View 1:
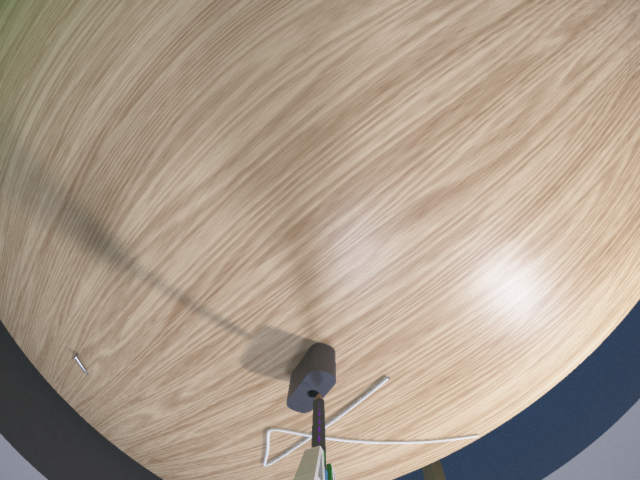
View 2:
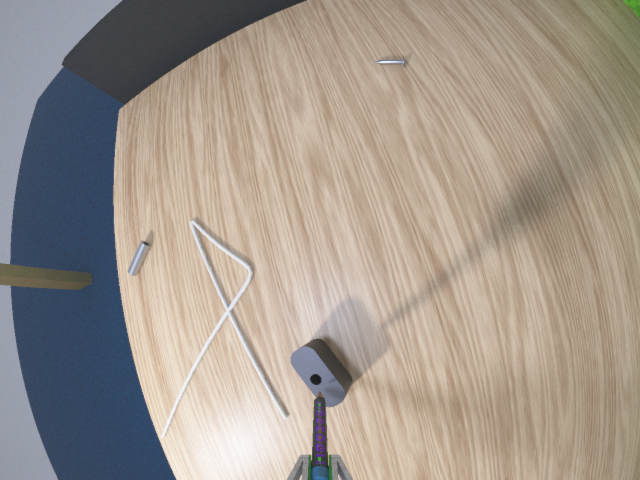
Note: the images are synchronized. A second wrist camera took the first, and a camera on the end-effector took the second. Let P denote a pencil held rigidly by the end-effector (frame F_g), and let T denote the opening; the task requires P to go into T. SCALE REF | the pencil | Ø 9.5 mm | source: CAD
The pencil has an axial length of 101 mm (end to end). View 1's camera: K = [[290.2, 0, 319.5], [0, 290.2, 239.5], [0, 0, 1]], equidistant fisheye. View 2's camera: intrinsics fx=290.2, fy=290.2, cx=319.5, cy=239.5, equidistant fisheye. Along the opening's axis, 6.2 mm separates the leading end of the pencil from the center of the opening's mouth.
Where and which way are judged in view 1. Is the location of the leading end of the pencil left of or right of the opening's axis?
right
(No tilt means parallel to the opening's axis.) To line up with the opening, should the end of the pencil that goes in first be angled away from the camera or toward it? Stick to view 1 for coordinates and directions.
toward
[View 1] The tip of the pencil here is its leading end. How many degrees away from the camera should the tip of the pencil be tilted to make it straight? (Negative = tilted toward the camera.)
-17°
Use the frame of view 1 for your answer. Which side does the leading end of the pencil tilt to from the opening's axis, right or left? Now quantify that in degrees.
left, 1°
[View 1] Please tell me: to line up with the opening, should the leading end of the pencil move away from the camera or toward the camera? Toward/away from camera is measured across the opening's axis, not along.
away
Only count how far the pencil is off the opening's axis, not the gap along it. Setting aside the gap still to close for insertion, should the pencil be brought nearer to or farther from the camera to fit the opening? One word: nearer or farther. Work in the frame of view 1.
farther
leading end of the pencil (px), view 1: x=319, y=393
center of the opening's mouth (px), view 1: x=312, y=393
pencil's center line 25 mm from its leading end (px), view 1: x=318, y=409
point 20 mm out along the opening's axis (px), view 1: x=311, y=411
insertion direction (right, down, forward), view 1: [0.03, -0.29, 0.96]
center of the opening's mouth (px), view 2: x=315, y=379
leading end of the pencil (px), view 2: x=320, y=391
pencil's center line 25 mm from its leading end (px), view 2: x=320, y=408
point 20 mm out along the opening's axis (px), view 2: x=308, y=387
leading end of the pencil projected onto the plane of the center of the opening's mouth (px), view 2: x=321, y=389
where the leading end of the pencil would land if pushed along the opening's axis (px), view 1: x=319, y=387
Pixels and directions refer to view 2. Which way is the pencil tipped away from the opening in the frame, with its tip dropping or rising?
rising
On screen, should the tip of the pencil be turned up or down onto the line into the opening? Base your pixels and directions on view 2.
down
